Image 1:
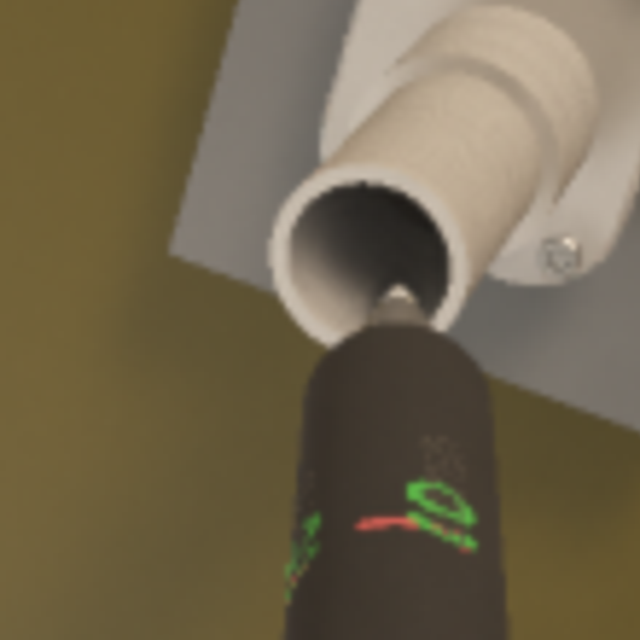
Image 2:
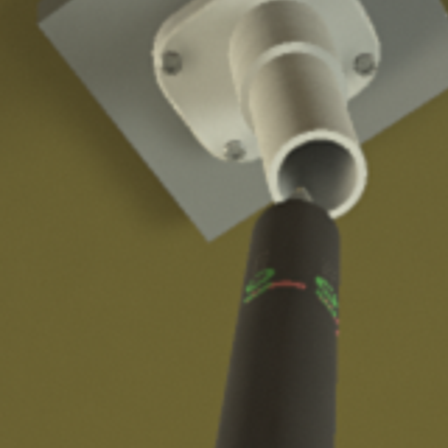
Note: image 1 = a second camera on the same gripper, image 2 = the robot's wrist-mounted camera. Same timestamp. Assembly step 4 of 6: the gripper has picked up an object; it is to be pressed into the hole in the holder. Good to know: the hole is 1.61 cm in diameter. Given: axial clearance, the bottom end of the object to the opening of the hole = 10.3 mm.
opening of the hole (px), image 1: (368, 263)
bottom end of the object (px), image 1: (398, 294)
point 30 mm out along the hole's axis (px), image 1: (277, 373)
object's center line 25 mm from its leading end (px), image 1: (397, 402)
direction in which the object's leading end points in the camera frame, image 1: [0.02, -0.34, 0.94]
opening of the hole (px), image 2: (317, 177)
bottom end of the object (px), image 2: (300, 191)
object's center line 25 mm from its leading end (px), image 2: (296, 239)
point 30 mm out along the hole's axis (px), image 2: (341, 259)
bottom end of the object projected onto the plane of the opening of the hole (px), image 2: (293, 164)
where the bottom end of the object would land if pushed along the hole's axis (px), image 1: (425, 258)
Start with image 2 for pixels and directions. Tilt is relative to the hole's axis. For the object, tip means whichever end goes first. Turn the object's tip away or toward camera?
toward
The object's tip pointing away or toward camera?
away
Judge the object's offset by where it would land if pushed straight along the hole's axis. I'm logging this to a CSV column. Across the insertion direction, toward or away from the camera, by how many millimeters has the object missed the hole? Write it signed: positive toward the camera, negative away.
4.1
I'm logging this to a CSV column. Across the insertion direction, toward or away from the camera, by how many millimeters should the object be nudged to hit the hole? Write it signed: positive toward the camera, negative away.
-4.1
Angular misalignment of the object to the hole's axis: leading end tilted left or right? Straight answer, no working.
right
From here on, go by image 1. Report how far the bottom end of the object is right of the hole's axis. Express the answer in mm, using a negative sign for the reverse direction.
5.5
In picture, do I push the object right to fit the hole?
No
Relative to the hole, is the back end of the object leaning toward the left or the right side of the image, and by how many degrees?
Toward the right side, 14 degrees
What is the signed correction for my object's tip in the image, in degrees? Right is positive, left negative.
14°
